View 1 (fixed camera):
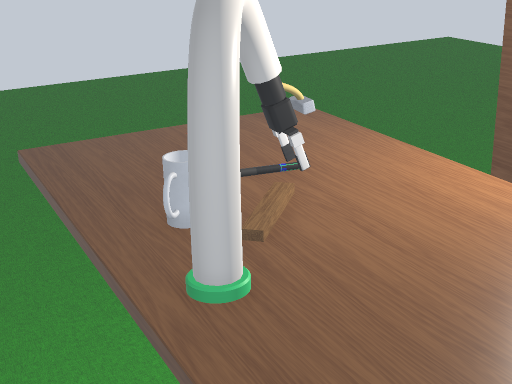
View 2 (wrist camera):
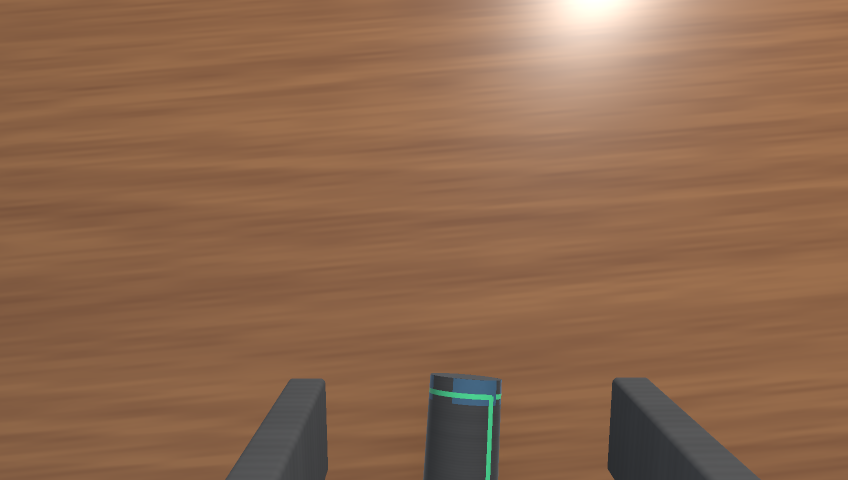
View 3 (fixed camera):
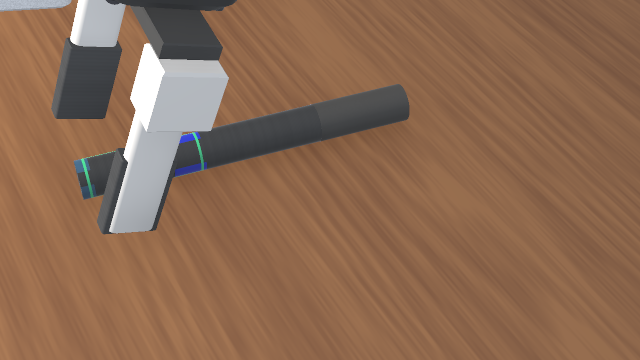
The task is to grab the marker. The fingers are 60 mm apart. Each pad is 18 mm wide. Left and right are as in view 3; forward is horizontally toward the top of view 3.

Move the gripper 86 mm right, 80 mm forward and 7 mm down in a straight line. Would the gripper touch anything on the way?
Yes.
